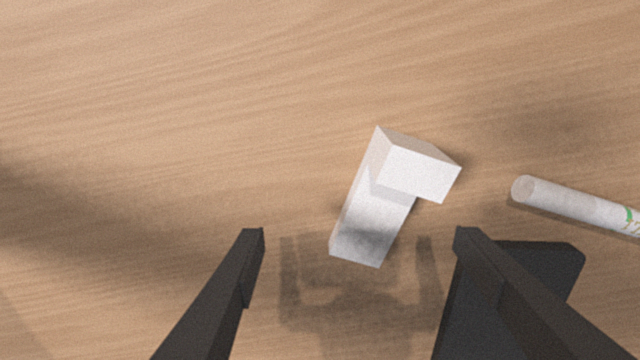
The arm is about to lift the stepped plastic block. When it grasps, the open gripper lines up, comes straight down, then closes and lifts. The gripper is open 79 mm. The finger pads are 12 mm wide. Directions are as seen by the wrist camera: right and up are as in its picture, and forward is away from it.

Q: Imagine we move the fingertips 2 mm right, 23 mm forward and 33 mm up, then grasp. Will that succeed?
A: No

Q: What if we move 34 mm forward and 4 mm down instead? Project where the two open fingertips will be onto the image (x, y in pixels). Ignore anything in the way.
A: (277, 233) and (424, 232)

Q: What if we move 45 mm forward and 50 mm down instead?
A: (279, 308) and (417, 308)
